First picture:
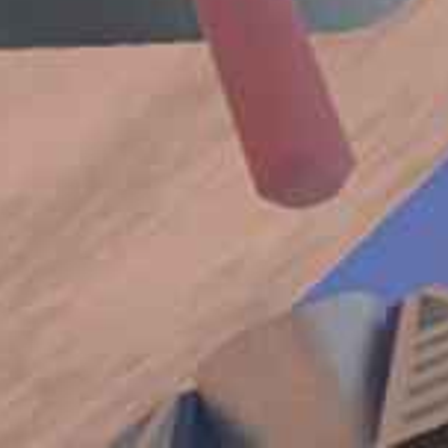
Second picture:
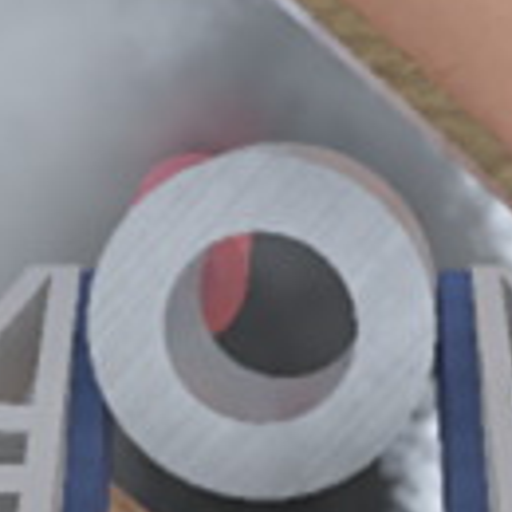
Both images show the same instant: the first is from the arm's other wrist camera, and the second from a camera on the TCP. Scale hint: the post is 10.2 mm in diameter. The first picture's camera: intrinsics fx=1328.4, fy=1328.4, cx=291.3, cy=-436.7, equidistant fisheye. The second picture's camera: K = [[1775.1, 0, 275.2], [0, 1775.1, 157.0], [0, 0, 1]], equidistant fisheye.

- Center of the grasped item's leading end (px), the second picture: (283, 294)
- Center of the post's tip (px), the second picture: (174, 282)
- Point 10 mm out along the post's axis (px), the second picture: (165, 314)
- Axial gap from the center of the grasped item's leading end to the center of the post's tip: 12.3 mm
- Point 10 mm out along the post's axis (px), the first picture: (345, 282)
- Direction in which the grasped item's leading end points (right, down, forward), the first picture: [-0.41, -0.58, 0.70]
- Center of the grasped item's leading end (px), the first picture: (287, 339)
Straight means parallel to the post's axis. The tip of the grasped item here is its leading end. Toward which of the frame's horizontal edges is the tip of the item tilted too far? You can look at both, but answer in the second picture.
Toward the bottom edge
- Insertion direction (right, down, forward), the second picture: [0.00, -0.14, 0.99]
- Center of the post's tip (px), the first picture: (312, 193)
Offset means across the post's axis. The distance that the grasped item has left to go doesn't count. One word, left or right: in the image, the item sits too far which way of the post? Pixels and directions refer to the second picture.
right
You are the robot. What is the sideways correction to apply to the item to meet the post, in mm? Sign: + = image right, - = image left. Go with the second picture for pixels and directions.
-7.7 mm
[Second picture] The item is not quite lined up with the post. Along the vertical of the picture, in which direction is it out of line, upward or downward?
Upward
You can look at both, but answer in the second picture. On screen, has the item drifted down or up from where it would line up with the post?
Up
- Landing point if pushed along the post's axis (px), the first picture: (250, 230)
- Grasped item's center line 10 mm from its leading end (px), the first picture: (332, 429)
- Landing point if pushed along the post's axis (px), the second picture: (283, 256)
